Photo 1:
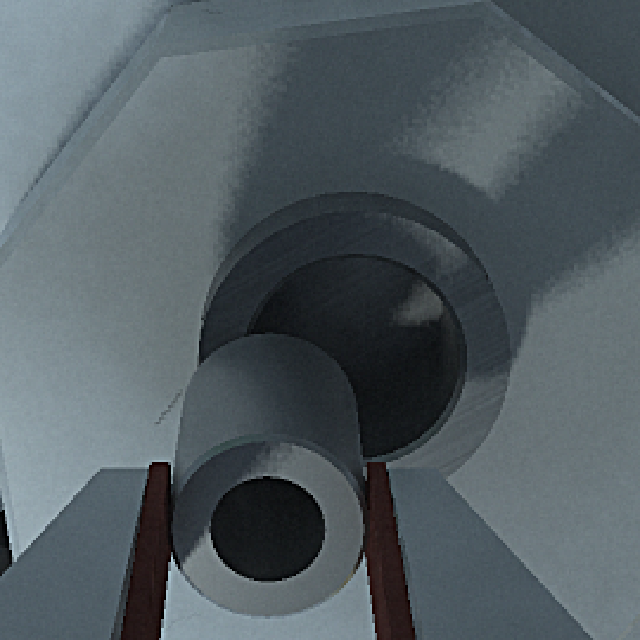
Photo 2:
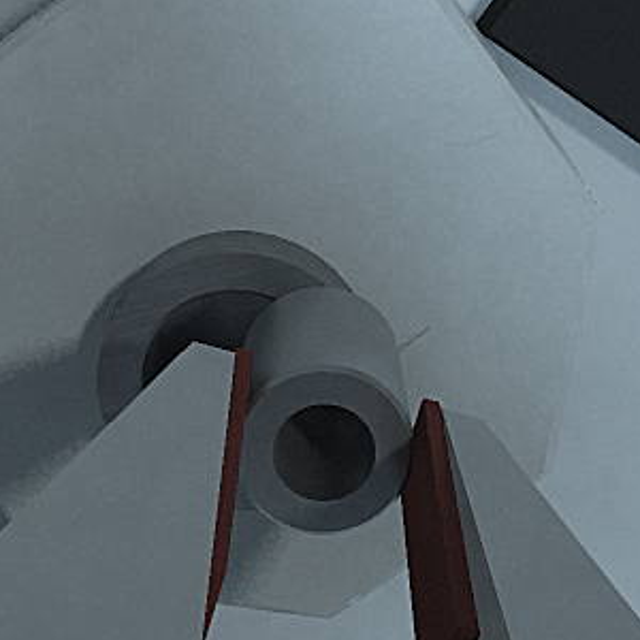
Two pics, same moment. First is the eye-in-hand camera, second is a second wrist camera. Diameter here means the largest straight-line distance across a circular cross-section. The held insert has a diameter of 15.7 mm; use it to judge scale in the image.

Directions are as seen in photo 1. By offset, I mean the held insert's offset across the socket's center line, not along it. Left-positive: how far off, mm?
8 mm

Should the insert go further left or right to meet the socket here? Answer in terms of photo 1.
right

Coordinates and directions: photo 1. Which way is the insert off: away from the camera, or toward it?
away

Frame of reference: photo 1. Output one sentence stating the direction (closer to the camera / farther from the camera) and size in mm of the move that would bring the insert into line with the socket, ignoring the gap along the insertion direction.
Move it 4 mm closer to the camera.

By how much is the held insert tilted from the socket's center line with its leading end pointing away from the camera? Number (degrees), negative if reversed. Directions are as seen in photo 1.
-2
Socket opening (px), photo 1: (354, 362)
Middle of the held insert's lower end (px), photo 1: (269, 415)
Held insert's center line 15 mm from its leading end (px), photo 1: (268, 490)
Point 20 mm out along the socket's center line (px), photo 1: (367, 449)
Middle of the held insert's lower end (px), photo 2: (320, 361)
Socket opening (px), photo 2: (235, 384)
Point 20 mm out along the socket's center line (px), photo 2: (221, 476)
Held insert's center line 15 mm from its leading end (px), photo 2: (322, 421)
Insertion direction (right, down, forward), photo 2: [0.00, -0.22, 0.98]
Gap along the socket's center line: 0 mm
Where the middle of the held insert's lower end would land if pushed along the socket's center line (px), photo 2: (320, 360)
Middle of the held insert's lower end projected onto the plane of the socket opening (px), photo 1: (269, 414)

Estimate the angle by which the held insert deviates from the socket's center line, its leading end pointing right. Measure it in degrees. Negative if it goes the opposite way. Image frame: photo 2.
-1
